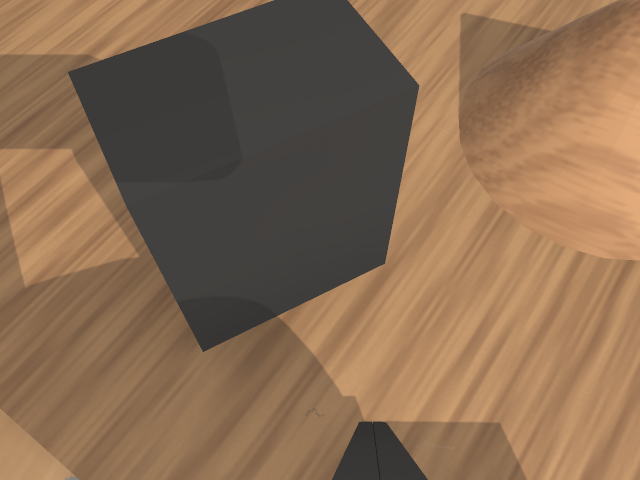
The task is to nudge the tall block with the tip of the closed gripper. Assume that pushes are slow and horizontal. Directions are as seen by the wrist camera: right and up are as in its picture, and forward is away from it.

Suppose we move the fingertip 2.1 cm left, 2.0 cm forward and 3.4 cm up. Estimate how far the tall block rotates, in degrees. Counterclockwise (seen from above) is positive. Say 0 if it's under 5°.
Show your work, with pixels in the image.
The push goes from (372, 428) to (279, 264).
In the image, it goes mostly up.
The center of mass is at (259, 187). Projected to the push's height, it's at (268, 244).
The push's line passes through the center of mass.
Pushing up, through the center of mass, slides it with almost no turn.
Answer: 0
